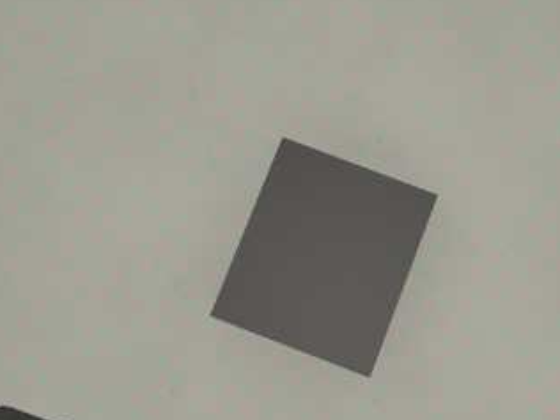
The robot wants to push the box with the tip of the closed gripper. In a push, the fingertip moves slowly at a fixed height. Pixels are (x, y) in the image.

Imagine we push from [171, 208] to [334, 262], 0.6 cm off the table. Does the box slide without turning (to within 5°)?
Yes.
